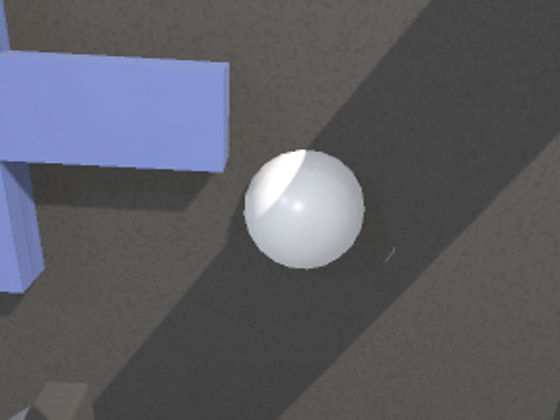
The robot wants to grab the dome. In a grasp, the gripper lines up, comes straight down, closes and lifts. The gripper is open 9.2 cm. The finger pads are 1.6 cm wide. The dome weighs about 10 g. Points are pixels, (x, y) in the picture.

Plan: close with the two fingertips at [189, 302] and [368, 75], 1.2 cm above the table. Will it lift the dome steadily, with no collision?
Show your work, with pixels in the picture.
Way in: clear.
The fingers overlap it by 0.7 cm from their tips.
They meet a corner or a slope.
That's too steep for friction to hold.
Answer: No
